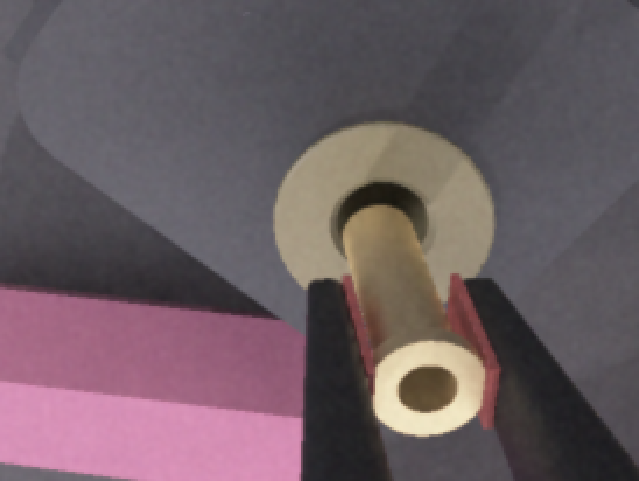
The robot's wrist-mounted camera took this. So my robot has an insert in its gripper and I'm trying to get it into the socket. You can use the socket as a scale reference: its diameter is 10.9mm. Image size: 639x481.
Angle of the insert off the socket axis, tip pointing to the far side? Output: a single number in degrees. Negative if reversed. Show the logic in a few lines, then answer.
If it were straight, the insert would be seen about 30° from end-on
It's seen about 35° from end-on
Its back end leans 35 - 30 = 5° to the far side, so its tip points to the near side
Answer: -5
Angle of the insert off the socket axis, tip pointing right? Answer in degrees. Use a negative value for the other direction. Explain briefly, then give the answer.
Tip at (378, 235)
20 mm back along its center line: (415, 350)
If it were straight, that would be at (396, 336)
The difference has a component of 16.4 px right
At about 10.3 px/mm, that's 16.4 / 10.3 = 1.6 mm
Its back end leans asin(1.6 / 20) = 5° that way, so its tip points left
Answer: -5
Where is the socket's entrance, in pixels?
(383, 226)
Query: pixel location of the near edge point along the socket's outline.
(375, 185)
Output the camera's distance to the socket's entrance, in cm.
12.4 cm
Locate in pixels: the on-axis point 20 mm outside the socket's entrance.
(401, 323)
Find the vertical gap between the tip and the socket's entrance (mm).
2.3
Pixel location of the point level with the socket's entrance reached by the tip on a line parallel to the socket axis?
(376, 226)
